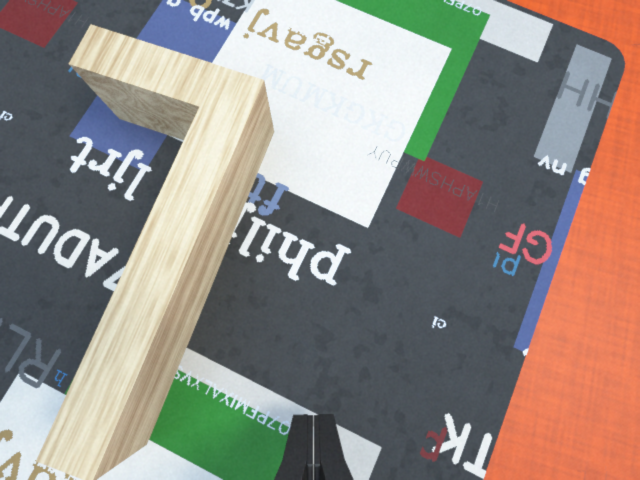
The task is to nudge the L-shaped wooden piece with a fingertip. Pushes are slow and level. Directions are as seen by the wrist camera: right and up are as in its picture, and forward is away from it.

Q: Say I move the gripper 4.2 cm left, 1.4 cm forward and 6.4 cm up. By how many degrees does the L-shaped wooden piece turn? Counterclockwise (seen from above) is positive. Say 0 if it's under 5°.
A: 0

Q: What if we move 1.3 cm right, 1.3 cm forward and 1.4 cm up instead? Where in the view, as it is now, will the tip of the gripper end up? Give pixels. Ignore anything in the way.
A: (353, 366)
